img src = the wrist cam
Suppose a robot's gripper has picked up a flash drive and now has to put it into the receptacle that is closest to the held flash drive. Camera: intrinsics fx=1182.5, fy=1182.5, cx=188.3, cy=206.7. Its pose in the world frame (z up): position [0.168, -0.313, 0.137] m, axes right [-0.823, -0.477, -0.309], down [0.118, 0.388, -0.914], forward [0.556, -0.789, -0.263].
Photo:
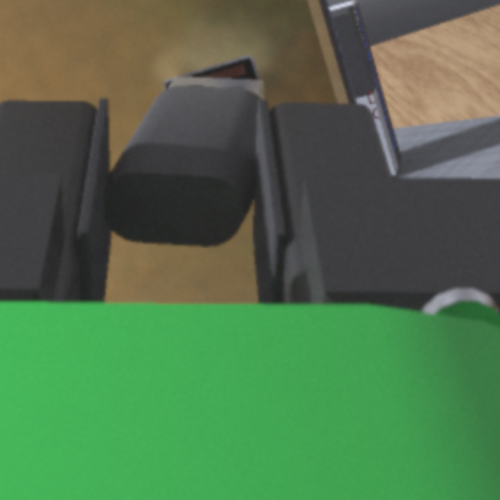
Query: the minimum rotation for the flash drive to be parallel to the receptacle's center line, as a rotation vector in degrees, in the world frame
[0, 0, 0]

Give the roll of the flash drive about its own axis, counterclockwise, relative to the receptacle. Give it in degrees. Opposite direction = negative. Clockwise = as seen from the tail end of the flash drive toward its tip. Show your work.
Across its tip, its midline runs from [174, 92] to [264, 96]
Matched to the receptacle, that would run from [176, 107] to [262, 81]
So it's rolled about 19° clockwise
Final answer: -19

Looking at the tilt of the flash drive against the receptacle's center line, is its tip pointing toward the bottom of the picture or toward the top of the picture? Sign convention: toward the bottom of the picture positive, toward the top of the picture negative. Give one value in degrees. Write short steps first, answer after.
Tip at [219, 94]
30 mm back along its center line: [194, 155]
If it were straight, that would be at [194, 155]
The difference has a component of 0.0 px toward the top of the picture
At about 8.81 px/mm, that's 0.0 / 8.81 = 0.0 mm
Its tail end leans asin(0.0 / 30) = 0° that way
Final answer: 0

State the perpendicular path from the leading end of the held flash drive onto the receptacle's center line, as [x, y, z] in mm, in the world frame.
[0.9, 0.4, 0.8]

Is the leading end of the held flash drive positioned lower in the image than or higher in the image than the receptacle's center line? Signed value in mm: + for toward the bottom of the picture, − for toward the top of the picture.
0.5

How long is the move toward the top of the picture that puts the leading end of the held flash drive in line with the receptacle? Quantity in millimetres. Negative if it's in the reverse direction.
0.5

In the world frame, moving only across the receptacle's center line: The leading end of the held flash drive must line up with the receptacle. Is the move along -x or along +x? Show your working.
Move right ≈ -1.2 mm, along [-0.87, -0.38, -0.31]
Move toward the bottom of the picture ≈ -0.5 mm, along [0.29, 0.12, -0.95]
x: -1.2 × -0.87 + -0.5 × 0.29 = 0.9 mm
Final answer: +x

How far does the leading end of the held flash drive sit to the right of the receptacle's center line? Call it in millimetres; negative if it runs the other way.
1.2

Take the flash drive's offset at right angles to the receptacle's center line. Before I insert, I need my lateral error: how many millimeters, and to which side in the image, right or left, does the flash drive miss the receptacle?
1.2 mm, right
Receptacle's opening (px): [212, 86]
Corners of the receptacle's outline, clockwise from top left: [164, 82], [250, 56], [261, 90], [175, 115]
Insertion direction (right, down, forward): [0.11, -0.31, 0.94]
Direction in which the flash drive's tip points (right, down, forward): [0.11, -0.31, 0.94]

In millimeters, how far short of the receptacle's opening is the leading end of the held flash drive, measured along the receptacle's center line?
Can't tell exactly from nearly end-on: probably 1 to 18 mm. A side view would settle it.
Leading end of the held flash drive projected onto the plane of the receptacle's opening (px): [220, 90]
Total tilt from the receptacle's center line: 0 degrees
